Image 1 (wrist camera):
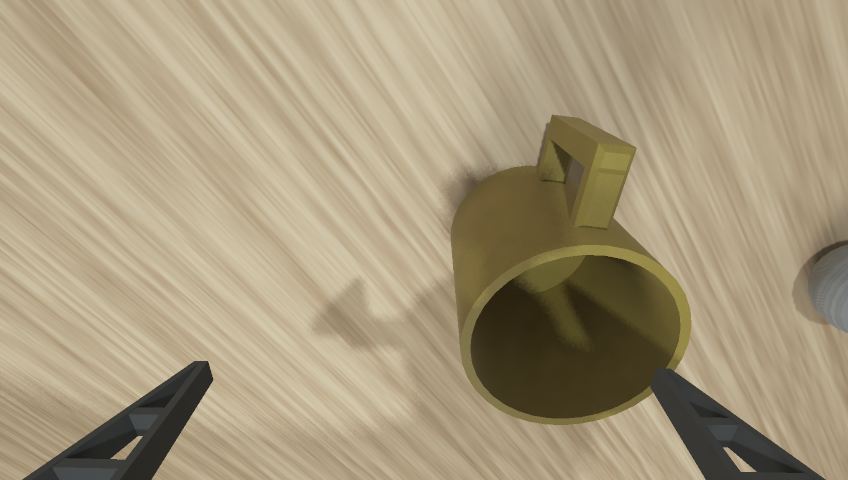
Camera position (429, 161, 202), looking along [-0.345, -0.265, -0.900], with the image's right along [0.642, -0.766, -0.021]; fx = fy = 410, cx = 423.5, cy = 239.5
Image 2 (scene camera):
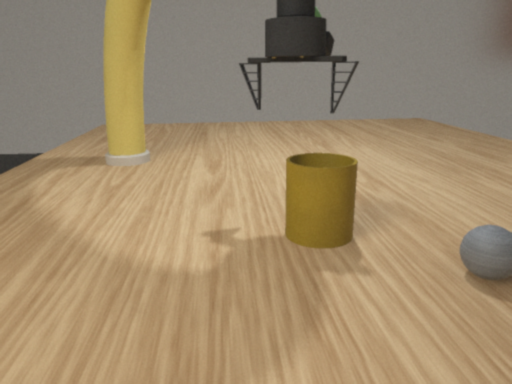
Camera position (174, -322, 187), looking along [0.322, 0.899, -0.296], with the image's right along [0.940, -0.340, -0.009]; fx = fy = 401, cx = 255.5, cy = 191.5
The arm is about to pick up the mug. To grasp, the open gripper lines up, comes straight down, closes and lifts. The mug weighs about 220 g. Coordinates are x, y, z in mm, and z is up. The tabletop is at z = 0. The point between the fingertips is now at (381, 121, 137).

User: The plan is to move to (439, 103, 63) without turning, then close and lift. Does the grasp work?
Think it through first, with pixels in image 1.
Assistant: Open fingertips: (444, 139) and (723, 141)
Their height above the table: 63 mm
Way in: clear.
The fingers overlap it by 14 mm from their tips.
Width at the pads: 11 mm
Once gripped, the pads press on it head-on.
Weight: about 220 g
Center of mass: (542, 259), 60 mm horizontally from the middle of where it's gripped
The pads can hold that.
Answer: Yes

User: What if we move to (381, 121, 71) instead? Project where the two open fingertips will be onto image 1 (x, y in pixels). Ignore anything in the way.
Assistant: (300, 237) and (563, 240)

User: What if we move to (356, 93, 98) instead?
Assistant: (307, 372) and (585, 377)
